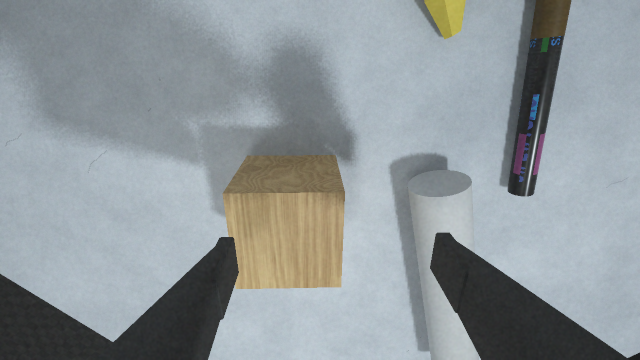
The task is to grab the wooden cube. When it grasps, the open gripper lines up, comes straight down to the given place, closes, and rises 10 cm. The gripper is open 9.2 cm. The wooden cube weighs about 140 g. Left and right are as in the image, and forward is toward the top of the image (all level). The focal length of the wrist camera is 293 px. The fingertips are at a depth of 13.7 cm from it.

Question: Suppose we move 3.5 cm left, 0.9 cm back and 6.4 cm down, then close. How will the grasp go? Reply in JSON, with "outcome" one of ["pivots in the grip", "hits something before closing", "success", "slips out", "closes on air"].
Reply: {"outcome": "success"}
